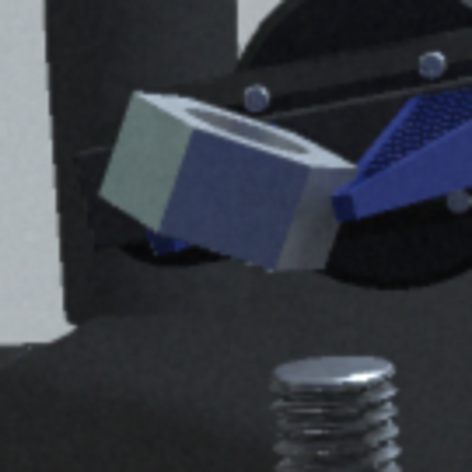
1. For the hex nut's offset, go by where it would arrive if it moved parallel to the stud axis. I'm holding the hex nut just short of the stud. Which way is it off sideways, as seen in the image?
Left.
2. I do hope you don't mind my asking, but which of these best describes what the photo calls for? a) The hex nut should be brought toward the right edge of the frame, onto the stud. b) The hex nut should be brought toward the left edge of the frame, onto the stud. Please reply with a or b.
a
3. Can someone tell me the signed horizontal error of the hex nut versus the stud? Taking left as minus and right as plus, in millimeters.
-17 mm
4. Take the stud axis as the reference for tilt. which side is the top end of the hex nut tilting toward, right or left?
right
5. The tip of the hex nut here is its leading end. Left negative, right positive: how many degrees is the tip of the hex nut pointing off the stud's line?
-23°
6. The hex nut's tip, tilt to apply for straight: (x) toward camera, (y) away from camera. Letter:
x
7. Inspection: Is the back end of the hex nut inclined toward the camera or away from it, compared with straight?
The back end is inclined 2° toward the camera.
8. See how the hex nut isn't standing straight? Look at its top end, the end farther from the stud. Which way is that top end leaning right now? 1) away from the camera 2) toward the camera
2
